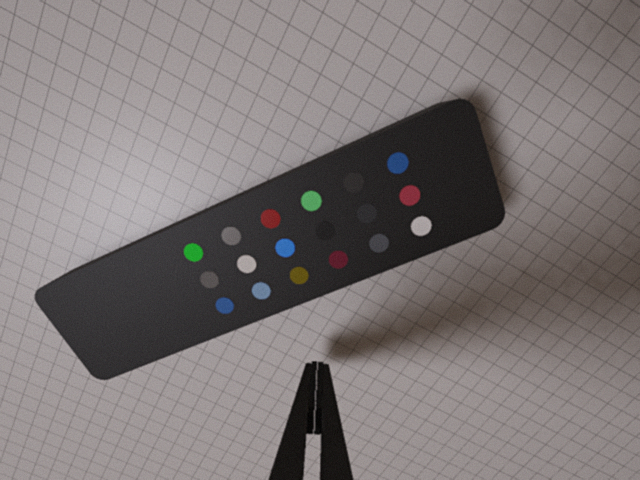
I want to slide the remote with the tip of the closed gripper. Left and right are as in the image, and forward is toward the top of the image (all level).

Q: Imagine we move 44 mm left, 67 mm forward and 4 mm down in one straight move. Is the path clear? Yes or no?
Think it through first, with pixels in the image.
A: Path of the gripper's tip: [316, 373] to [202, 220]
Height above the table: 14 mm to 10 mm
After 28 mm, a finger hits the remote at [265, 317].
Answer: No
